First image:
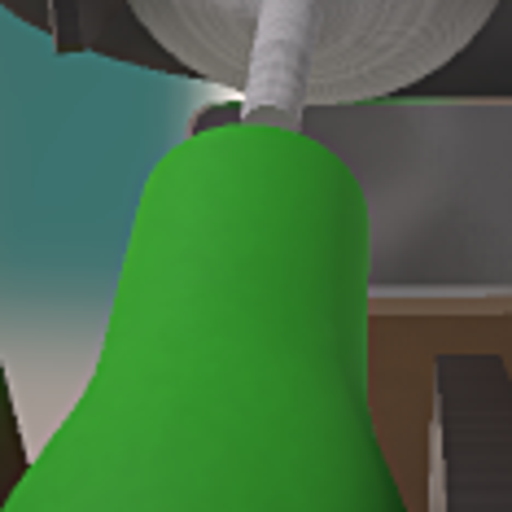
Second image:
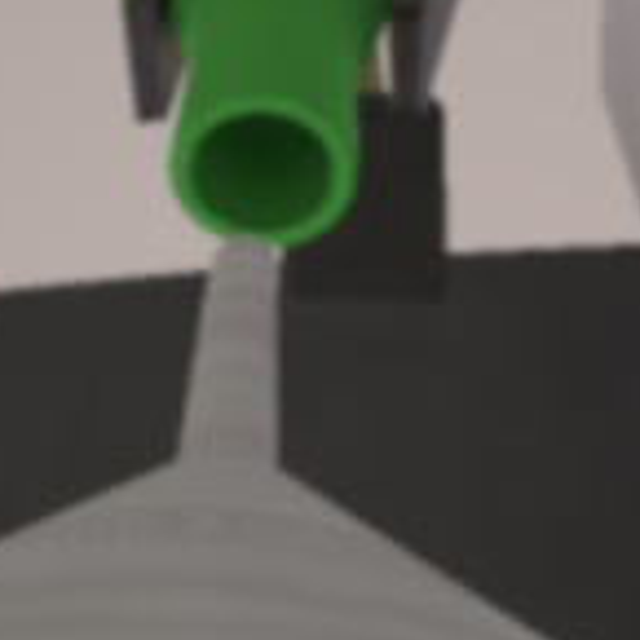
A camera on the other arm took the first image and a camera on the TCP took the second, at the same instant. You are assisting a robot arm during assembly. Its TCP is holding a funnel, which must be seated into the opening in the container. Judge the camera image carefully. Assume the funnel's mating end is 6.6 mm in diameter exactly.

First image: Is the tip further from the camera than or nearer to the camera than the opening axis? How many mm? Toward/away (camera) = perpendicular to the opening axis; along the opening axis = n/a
Further, 2.6 mm

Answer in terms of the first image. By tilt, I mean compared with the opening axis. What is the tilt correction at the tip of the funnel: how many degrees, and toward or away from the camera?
3° away from the camera
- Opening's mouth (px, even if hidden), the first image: [254, 219]
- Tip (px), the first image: [268, 131]
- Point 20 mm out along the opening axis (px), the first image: [272, 90]
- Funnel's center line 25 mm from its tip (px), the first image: [289, 20]
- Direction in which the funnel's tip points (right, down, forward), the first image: [-0.01, 0.62, -0.79]
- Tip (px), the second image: [244, 264]
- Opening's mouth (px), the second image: [261, 174]
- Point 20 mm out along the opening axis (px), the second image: [248, 309]
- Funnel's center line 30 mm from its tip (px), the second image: [222, 531]
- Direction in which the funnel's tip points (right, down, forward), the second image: [-0.04, -0.71, 0.70]
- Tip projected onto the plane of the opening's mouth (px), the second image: [256, 150]
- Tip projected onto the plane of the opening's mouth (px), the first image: [252, 247]
